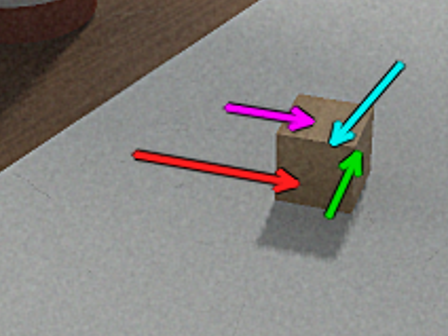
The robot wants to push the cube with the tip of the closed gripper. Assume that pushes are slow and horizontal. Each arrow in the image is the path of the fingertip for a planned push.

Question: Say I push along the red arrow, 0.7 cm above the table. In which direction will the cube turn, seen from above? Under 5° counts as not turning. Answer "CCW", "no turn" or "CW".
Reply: CCW
